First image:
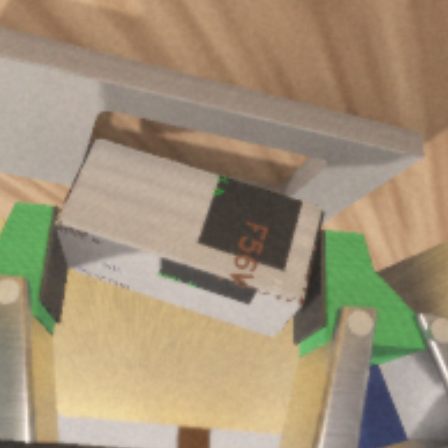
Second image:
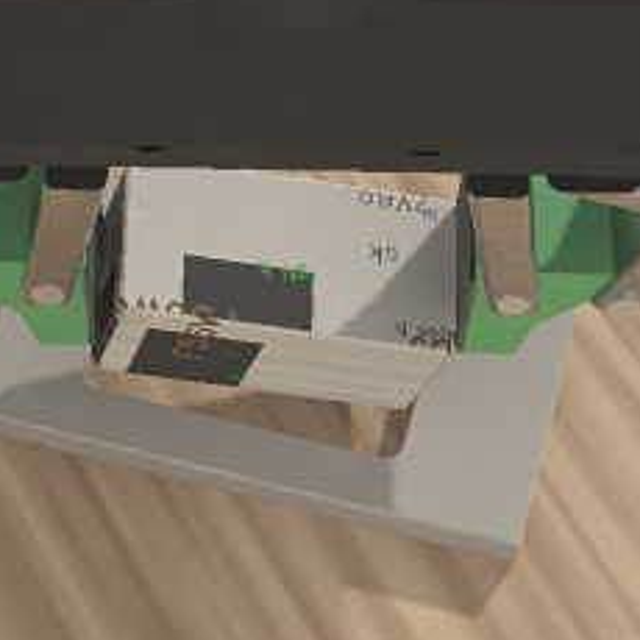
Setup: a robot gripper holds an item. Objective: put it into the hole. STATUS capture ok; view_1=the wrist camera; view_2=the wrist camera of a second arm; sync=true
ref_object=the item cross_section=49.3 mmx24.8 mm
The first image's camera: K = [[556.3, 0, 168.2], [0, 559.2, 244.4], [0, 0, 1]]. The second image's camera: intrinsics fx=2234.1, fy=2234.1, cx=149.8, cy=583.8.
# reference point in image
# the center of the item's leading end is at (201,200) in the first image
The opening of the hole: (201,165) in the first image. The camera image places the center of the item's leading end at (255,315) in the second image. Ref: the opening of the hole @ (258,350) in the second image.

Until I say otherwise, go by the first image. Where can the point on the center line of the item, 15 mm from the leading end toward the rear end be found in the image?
(180,260)
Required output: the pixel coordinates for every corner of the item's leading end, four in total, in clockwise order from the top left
(94,136), (325,208), (294,256), (101,194)
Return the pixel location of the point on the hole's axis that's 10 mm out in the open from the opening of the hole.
(198,206)
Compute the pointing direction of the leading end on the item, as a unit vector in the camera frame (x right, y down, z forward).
[0.32, -0.86, 0.41]
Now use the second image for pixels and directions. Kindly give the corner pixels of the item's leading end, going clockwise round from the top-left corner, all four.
(101,221), (409,267), (408,409), (93,366)
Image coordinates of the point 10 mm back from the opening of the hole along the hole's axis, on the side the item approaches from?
(260,317)
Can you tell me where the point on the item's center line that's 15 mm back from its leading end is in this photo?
(283,270)
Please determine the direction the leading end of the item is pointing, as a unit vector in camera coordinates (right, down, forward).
[-0.22, 0.32, 0.92]
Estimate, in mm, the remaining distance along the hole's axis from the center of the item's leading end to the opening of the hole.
7.9 mm
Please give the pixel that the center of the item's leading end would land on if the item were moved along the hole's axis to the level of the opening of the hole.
(254,342)
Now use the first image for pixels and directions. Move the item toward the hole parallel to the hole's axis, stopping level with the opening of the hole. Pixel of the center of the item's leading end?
(203,168)
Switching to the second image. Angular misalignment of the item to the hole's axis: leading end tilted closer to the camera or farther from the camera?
Farther
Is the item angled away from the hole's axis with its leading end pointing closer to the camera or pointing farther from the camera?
Farther
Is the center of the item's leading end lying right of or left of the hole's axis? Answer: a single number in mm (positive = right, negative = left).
-0.7
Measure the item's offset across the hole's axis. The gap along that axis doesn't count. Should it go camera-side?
Yes.
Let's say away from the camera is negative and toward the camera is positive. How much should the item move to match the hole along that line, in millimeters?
+1.5 mm
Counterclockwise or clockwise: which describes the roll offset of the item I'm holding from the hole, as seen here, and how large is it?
Counterclockwise, 14.1°.
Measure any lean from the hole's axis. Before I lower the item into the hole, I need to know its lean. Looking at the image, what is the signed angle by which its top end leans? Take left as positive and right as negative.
-14.2°
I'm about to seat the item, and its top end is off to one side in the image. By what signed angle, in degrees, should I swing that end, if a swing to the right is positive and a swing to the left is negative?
-14.2°
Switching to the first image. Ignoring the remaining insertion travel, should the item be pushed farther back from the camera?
No.
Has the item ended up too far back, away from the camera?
Yes
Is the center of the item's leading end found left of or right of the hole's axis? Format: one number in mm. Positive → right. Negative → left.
0.6
